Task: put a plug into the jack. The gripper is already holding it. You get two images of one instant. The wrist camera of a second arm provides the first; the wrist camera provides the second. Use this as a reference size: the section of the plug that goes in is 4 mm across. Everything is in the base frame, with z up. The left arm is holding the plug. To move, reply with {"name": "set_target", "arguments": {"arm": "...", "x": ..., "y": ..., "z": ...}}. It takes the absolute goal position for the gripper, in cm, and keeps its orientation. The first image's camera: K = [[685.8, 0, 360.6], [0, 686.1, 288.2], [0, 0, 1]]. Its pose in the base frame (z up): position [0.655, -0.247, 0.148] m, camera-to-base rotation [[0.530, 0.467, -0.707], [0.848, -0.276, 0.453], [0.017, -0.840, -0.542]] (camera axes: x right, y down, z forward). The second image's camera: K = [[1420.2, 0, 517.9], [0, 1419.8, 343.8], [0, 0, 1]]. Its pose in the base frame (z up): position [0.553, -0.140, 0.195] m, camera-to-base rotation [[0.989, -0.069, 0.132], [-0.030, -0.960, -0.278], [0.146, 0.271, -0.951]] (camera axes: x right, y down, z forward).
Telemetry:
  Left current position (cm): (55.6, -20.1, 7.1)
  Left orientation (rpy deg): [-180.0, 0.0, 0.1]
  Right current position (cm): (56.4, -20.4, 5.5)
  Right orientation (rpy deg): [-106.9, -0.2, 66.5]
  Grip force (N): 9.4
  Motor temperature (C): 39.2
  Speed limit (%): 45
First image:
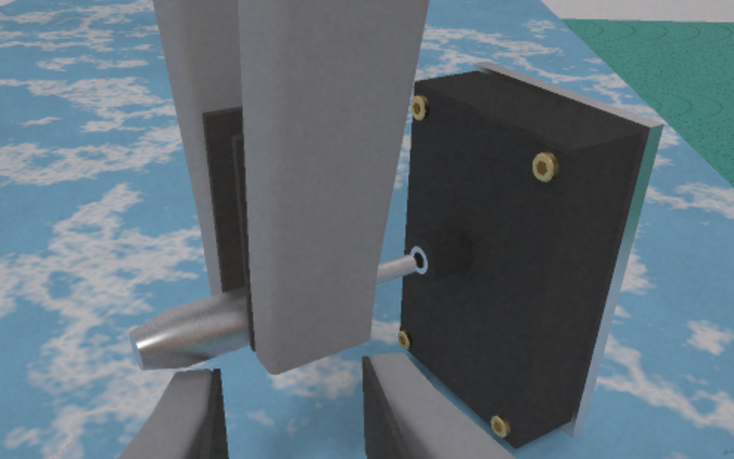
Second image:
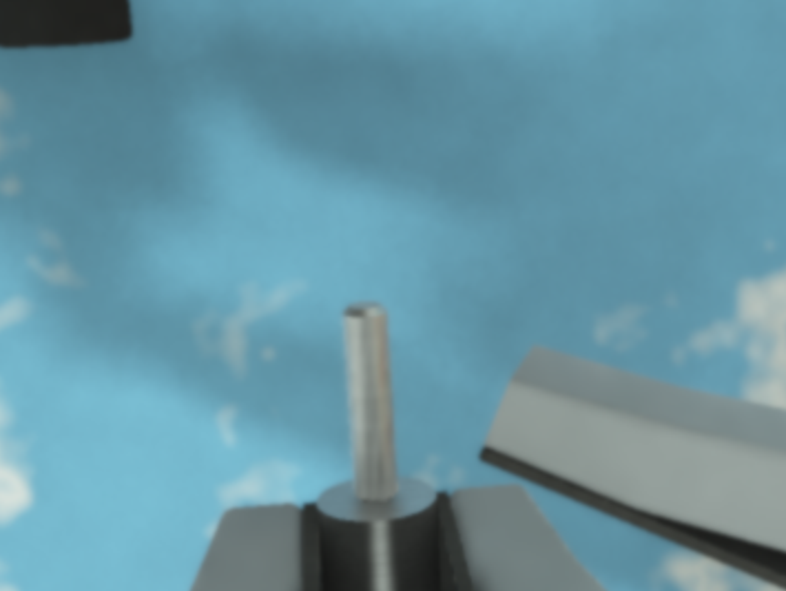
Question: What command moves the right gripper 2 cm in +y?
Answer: {"name": "set_target", "arguments": {"arm": "right", "x": 56.4, "y": -18.4, "z": 5.5}}
